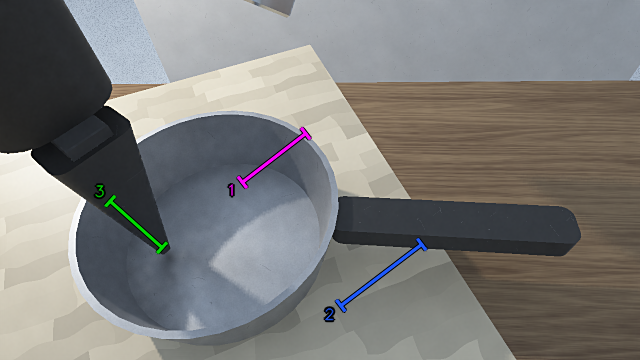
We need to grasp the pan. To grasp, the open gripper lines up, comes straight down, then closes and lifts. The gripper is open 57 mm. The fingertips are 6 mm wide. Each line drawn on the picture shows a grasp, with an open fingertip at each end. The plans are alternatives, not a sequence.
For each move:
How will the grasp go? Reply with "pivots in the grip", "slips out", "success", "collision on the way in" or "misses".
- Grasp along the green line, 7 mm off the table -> pivots in the grip
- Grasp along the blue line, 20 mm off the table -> collision on the way in
